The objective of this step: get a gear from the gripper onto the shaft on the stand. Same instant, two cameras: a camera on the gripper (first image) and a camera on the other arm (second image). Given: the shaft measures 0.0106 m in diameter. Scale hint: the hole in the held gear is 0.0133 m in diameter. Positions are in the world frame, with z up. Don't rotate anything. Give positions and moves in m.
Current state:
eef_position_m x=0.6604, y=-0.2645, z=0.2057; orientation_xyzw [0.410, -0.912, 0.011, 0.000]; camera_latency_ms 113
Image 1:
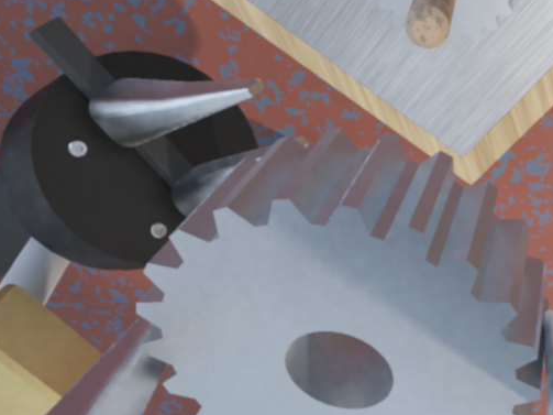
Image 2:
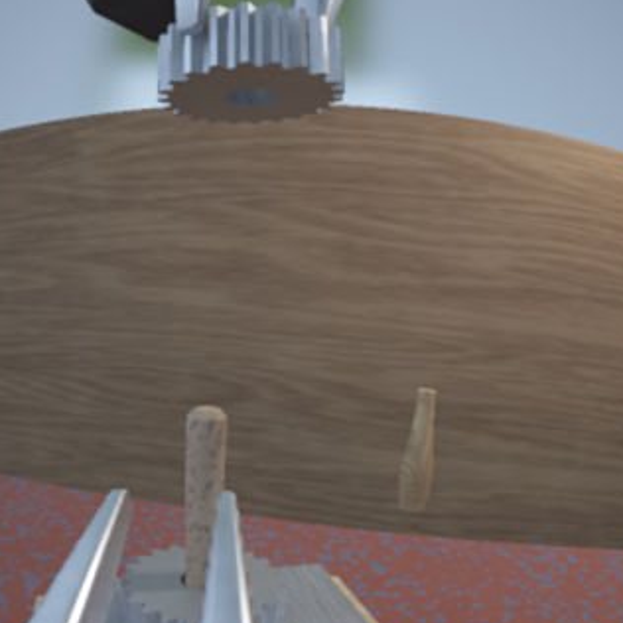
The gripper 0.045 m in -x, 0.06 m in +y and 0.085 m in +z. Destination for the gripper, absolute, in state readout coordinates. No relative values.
x=0.6154, y=-0.2045, z=0.2907
